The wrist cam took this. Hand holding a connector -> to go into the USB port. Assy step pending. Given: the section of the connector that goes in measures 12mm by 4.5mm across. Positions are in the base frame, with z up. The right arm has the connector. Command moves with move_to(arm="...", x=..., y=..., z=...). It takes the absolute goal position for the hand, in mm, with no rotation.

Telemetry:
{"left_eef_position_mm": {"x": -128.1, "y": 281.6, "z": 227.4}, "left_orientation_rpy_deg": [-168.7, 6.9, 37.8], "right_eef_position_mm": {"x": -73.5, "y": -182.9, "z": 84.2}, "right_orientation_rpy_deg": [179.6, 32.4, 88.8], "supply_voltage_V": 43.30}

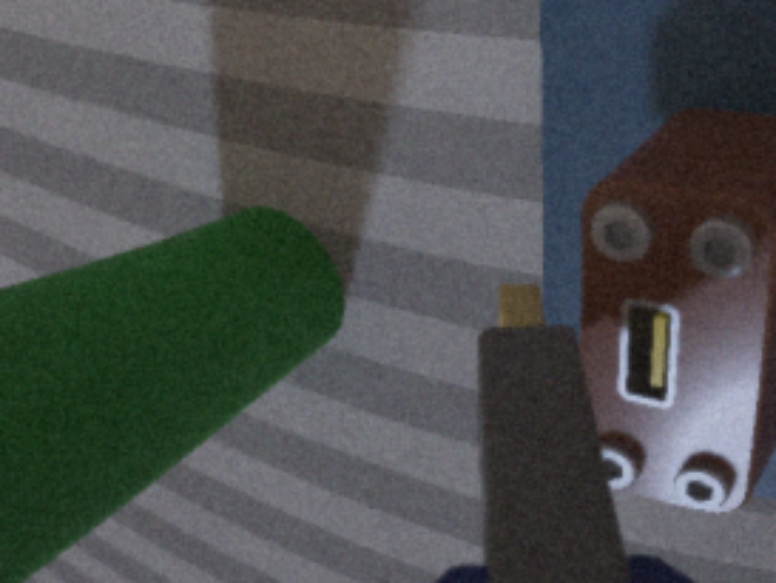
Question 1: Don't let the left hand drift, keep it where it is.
move_to(arm="left", x=-128.1, y=281.6, z=227.4)
